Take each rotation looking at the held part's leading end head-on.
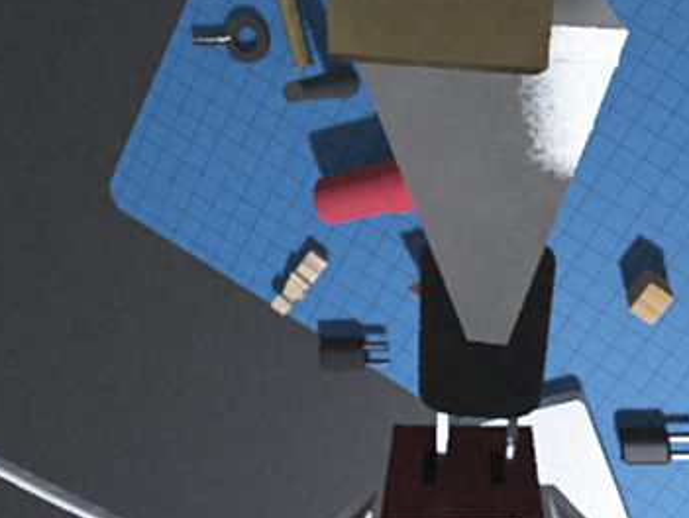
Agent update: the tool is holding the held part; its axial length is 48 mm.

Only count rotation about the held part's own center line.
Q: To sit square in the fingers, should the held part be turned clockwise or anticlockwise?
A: Anticlockwise

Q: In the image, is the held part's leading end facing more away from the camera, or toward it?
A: Away

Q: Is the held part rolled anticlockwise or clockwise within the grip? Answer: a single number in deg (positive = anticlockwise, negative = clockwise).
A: -5
